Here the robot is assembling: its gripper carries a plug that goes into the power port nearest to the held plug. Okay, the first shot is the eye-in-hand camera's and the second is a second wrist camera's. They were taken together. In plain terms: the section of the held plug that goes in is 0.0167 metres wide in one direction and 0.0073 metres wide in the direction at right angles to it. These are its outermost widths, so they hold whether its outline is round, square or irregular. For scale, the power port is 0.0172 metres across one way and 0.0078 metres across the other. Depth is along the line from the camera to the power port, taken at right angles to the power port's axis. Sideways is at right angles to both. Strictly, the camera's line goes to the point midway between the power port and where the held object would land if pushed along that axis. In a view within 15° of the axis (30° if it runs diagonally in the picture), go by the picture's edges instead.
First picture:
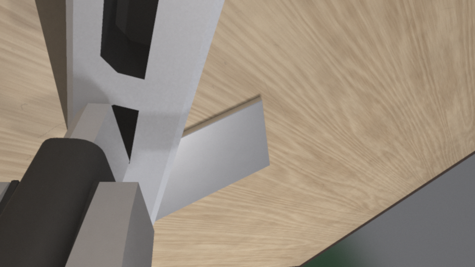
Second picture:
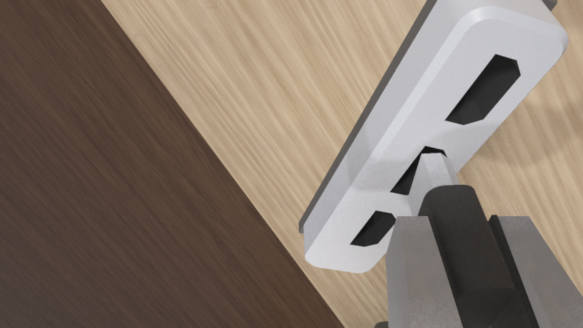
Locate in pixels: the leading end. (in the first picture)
[103, 133]

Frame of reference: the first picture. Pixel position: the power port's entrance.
[114, 135]

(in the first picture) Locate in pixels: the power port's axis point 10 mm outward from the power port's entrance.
[101, 173]

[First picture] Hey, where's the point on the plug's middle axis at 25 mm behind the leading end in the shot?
[54, 247]

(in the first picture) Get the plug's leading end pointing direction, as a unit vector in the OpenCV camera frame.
[0.06, -0.72, 0.69]

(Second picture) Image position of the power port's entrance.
[420, 173]

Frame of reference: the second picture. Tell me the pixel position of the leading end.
[428, 176]

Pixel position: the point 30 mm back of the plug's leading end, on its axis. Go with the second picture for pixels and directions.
[468, 293]

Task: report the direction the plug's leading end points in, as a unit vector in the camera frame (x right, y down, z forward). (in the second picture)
[-0.06, -0.74, 0.67]

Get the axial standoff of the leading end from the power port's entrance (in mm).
0 mm

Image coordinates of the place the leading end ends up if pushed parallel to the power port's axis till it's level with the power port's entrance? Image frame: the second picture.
[428, 175]

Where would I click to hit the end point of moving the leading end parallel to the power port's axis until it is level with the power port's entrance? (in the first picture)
[104, 132]

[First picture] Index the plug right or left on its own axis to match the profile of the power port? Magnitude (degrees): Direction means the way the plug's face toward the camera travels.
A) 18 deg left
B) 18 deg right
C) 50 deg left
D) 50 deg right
B

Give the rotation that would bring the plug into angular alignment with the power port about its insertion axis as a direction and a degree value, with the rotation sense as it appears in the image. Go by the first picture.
clockwise 18 deg

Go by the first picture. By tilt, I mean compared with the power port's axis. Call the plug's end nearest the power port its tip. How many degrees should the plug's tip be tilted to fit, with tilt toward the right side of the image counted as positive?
-2°

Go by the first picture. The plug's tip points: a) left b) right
b

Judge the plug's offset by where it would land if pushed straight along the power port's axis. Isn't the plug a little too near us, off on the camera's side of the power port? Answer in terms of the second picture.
No
